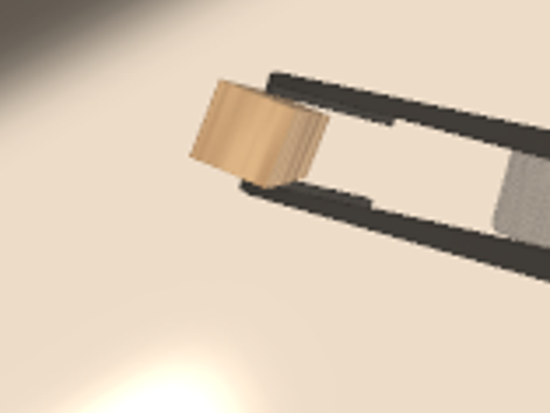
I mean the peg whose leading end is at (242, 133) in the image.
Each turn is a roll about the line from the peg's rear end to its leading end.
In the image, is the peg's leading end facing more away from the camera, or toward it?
toward
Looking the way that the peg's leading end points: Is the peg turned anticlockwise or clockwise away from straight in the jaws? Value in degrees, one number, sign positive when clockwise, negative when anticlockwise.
-7
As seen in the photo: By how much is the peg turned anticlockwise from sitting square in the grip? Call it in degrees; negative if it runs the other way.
-7
